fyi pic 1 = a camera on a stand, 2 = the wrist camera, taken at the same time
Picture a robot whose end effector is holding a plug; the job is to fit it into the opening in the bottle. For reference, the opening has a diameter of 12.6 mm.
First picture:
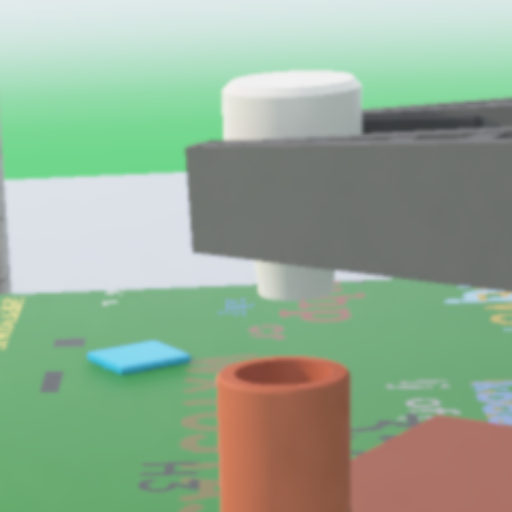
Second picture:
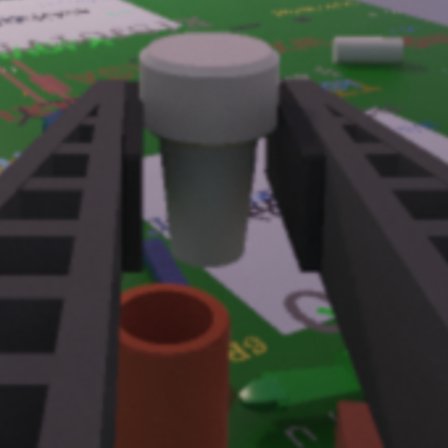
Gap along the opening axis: 9 mm
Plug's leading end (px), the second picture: (207, 249)
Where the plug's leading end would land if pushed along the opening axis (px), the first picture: (297, 361)

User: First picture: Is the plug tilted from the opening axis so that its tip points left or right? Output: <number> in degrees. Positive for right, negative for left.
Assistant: 0
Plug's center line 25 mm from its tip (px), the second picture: (209, 62)
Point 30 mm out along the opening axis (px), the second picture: (167, 96)

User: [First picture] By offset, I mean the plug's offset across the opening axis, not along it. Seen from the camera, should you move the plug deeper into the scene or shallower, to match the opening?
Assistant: Shallower

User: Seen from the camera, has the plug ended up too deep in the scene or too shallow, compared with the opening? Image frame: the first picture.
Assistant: Too deep
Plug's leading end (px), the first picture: (296, 291)
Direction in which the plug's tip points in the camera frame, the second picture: [0.01, 0.97, 0.23]
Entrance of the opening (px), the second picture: (165, 316)
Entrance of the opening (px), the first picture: (283, 372)

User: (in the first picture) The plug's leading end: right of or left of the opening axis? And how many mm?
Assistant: Right, 2 mm
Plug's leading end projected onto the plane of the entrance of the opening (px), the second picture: (206, 313)

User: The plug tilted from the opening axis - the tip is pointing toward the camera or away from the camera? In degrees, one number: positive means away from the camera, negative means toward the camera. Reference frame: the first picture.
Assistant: 0
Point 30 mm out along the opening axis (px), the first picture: (278, 134)

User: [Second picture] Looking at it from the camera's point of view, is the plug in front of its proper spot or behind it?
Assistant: behind

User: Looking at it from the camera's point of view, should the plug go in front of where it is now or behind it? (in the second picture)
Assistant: front

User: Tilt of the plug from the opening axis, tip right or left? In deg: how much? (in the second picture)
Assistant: 0 degrees

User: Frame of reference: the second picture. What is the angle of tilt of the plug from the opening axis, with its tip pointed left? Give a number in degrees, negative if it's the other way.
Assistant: 0
